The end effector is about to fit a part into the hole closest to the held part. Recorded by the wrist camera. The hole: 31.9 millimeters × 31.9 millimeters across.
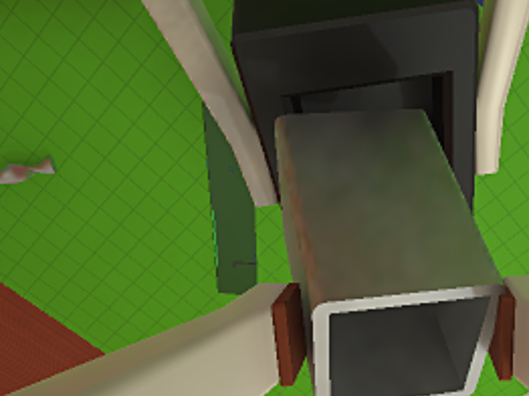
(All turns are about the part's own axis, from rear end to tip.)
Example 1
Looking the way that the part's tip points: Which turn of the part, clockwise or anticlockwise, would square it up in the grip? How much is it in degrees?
Anticlockwise, 7.0 degrees

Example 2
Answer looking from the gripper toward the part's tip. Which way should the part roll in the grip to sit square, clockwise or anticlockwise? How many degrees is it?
Anticlockwise, 7.0 degrees

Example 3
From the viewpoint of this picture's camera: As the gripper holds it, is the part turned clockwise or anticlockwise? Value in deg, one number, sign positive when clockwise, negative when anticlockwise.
+7.0

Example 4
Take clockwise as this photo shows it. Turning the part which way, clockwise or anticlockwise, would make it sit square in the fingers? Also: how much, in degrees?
Anticlockwise, 7.0 degrees
